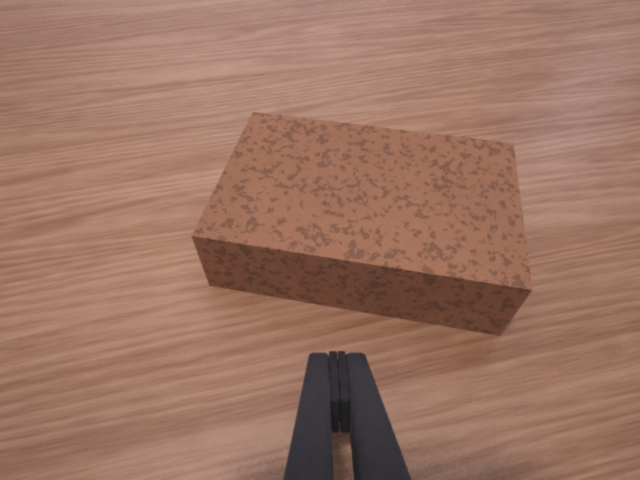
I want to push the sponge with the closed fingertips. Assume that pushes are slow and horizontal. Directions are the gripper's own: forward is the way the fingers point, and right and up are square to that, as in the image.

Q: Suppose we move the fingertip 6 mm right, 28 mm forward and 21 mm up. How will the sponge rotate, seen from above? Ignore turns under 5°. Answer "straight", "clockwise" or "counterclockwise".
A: straight

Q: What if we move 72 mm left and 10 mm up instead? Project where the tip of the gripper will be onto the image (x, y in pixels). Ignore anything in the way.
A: (75, 331)

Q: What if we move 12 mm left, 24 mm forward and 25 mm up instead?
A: (298, 254)
